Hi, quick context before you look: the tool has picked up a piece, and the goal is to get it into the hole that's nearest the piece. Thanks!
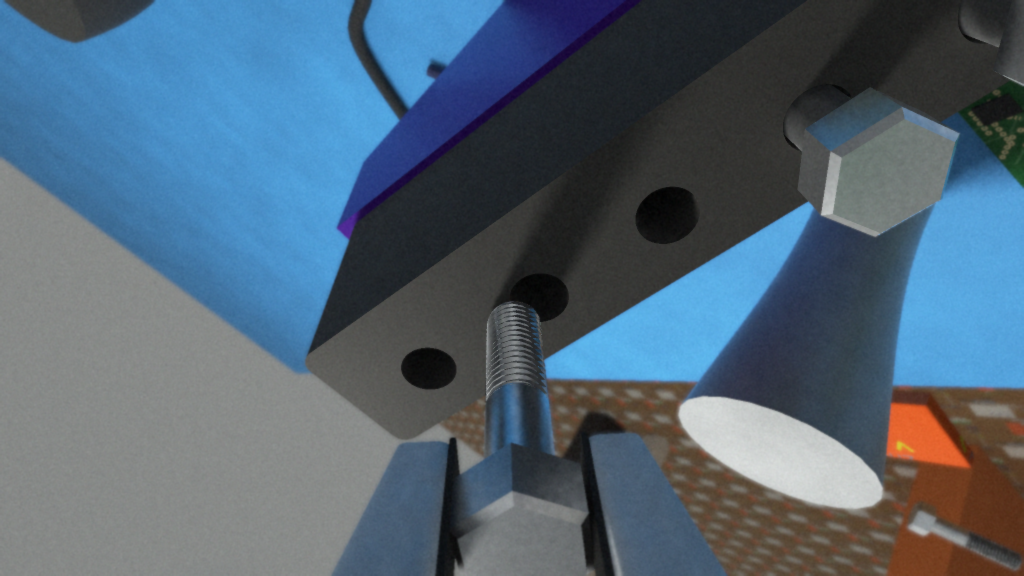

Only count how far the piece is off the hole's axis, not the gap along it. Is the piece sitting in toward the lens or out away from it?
out
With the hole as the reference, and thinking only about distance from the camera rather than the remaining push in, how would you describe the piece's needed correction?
Closer to the camera
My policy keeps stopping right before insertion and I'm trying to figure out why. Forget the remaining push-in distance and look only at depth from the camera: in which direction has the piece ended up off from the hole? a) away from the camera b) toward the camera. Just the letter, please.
a
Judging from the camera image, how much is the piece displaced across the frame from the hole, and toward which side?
5.0 mm toward the left
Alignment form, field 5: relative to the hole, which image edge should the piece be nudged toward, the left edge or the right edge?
Right edge
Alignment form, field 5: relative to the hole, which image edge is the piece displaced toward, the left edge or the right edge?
Left edge
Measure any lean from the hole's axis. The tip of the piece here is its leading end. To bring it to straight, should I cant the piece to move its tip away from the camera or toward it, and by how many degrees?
Tip toward the camera, 7°
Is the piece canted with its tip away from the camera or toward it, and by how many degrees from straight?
Tip away from the camera, 7°
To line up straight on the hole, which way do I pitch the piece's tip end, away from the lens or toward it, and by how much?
Toward the lens, 7°
